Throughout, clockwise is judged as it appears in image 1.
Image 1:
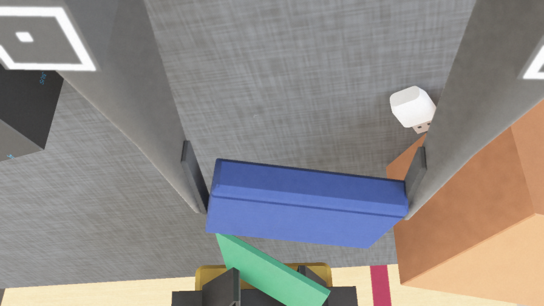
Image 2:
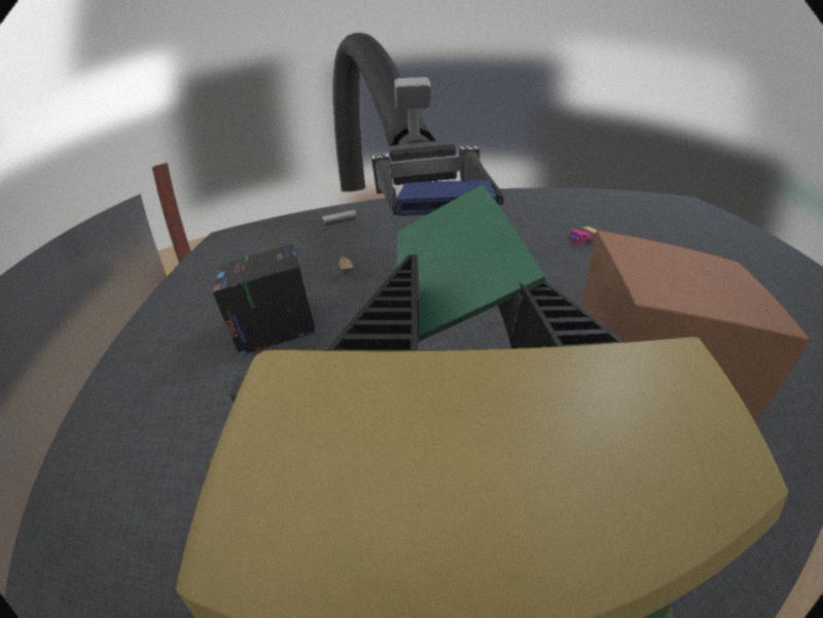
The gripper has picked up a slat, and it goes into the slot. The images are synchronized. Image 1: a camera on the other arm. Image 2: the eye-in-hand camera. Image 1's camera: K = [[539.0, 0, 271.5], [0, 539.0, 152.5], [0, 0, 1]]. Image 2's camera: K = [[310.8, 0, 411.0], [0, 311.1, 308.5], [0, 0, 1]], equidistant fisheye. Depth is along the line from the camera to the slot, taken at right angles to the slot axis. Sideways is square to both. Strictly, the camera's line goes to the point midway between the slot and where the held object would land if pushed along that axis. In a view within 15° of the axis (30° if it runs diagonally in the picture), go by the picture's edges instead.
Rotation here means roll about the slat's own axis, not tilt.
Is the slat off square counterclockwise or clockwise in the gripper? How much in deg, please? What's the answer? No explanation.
32 degrees clockwise
